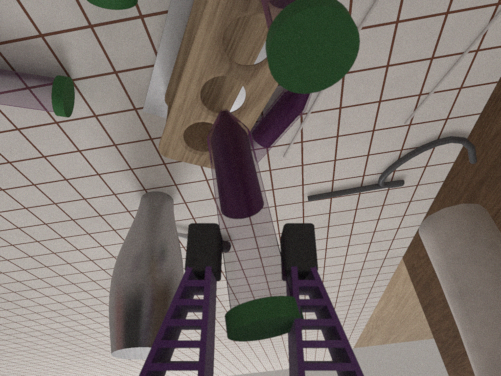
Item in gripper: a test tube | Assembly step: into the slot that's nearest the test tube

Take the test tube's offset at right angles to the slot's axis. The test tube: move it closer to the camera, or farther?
Closer
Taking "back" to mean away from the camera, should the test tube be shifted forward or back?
forward
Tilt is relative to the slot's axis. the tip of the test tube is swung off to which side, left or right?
left
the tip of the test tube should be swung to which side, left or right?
right
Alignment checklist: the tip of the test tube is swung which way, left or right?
left
